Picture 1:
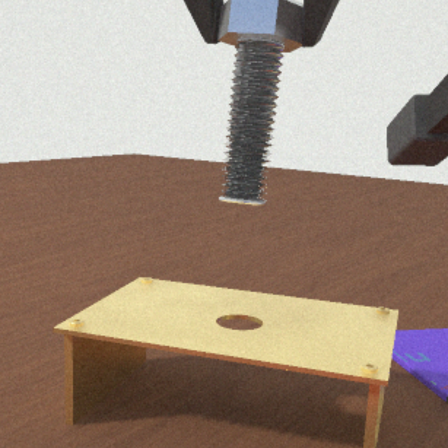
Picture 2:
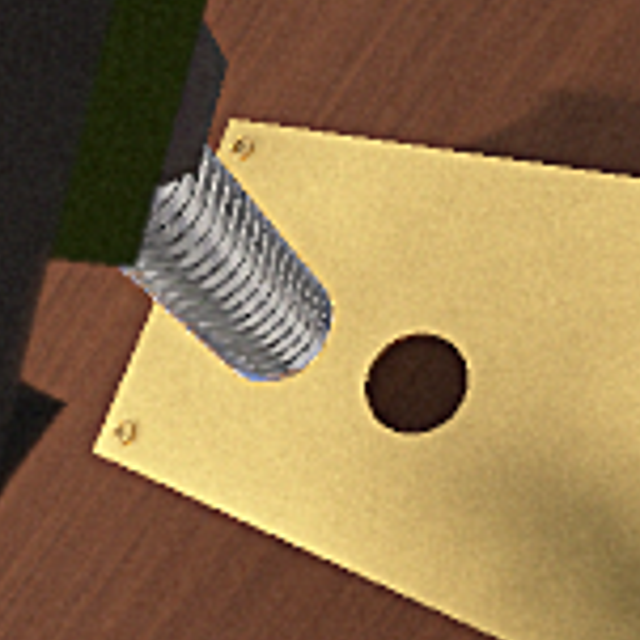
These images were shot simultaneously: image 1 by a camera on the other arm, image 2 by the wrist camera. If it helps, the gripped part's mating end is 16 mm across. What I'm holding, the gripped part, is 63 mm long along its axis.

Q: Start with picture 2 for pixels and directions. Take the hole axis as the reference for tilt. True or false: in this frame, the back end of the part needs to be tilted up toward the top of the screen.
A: False
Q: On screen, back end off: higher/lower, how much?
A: Higher, 6°
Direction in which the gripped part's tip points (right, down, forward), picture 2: [0.55, 0.38, 0.74]
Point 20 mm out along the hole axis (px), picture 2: (361, 346)
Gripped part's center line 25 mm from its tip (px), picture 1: (250, 125)
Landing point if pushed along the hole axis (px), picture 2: (403, 407)
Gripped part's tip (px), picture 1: (241, 202)
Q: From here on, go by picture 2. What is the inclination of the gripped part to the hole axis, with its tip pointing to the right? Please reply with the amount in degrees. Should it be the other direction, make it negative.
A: -5
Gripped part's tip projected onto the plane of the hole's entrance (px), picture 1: (235, 325)
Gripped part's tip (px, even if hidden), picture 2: (276, 327)
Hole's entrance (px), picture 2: (415, 383)
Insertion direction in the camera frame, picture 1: [-0.04, 0.97, 0.23]
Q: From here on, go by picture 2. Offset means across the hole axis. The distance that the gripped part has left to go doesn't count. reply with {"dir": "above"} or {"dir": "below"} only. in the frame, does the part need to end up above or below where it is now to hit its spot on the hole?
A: {"dir": "above"}
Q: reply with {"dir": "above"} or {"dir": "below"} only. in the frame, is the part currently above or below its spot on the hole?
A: {"dir": "below"}
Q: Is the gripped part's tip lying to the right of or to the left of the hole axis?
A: Left
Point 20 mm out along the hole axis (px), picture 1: (242, 266)
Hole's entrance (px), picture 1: (239, 322)
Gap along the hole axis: 42.2 mm
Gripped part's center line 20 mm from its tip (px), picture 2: (207, 255)
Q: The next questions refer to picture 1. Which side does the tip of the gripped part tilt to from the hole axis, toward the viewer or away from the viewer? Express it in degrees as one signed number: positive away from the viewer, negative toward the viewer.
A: -7
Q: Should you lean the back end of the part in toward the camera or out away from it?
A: toward
